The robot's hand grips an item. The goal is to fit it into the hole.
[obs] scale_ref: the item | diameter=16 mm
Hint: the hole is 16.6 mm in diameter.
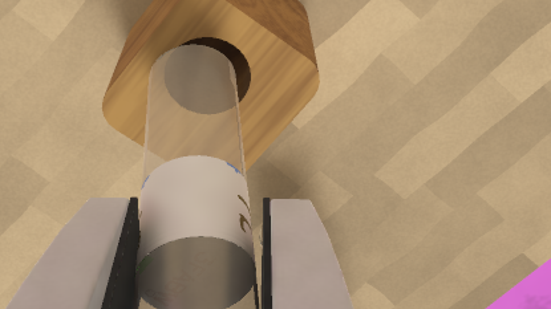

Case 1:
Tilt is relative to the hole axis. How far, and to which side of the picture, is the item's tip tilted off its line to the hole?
6° to the left
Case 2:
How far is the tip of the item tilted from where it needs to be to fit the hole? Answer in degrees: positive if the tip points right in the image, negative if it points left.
-6°
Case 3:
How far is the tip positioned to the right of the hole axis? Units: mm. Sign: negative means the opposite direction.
-2.8
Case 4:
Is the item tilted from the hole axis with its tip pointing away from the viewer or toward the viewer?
toward
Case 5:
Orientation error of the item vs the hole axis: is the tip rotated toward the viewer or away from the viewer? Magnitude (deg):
toward, 9°
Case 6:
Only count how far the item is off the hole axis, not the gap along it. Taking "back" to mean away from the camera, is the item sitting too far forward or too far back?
too far forward
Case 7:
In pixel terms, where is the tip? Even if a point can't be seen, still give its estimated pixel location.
(192, 76)
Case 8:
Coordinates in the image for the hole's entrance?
(207, 76)
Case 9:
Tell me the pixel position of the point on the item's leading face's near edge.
(197, 45)
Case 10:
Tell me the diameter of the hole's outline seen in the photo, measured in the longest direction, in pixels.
87 px
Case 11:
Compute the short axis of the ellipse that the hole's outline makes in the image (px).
77 px
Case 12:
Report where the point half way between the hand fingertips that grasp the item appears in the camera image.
(201, 242)
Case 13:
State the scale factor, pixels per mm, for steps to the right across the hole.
5.3
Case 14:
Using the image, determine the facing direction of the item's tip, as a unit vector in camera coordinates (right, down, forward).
[-0.11, -0.51, 0.85]
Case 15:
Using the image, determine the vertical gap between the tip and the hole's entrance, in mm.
2.4 mm
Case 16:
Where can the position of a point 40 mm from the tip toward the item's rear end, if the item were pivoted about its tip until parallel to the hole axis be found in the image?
(169, 216)
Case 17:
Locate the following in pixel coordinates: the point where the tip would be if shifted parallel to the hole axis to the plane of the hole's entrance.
(193, 70)
